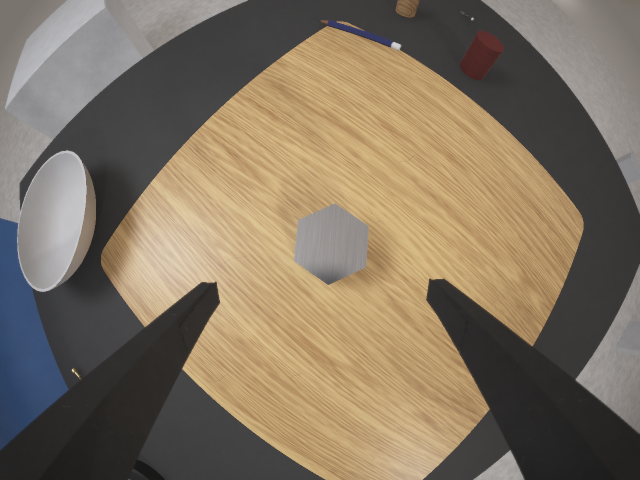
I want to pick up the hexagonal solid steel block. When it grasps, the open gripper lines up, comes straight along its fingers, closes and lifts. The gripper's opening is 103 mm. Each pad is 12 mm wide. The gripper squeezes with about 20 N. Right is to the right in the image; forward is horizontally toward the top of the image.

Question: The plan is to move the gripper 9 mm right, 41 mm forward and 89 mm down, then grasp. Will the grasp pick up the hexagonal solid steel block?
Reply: Yes
